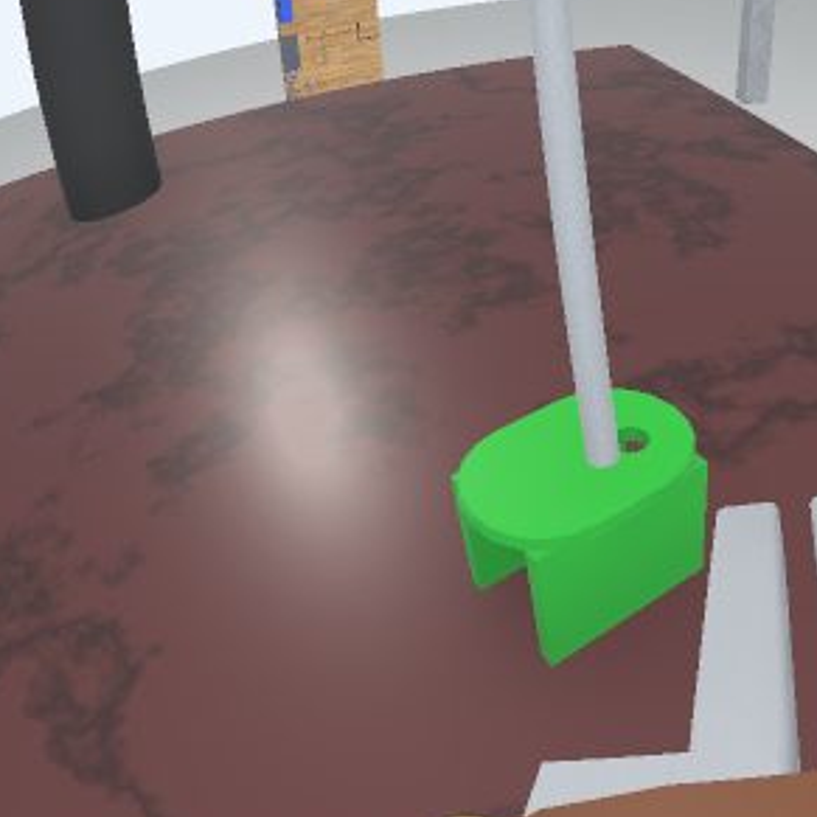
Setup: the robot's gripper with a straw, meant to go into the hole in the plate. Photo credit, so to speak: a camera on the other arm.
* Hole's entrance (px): (629, 439)
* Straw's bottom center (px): (603, 457)
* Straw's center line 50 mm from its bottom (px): (562, 142)
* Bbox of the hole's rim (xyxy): [609, 427, 650, 452]
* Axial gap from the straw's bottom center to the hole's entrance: 5.4 mm
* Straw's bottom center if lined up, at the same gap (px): (629, 414)
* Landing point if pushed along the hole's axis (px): (604, 483)
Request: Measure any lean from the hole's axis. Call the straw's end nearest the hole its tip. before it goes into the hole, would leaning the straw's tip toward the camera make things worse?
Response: yes
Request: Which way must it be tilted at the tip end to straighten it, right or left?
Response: left
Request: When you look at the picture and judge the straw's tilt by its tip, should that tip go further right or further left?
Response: The tip should go further left.
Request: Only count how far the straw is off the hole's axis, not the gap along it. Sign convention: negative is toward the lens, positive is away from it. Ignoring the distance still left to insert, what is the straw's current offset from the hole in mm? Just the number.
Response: -10.7
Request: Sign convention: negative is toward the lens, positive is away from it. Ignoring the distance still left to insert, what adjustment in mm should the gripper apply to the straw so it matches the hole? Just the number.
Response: 10.7
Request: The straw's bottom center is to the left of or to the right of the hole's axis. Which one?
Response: Left
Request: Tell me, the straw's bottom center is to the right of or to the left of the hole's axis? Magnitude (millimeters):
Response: Left, 4.4 mm
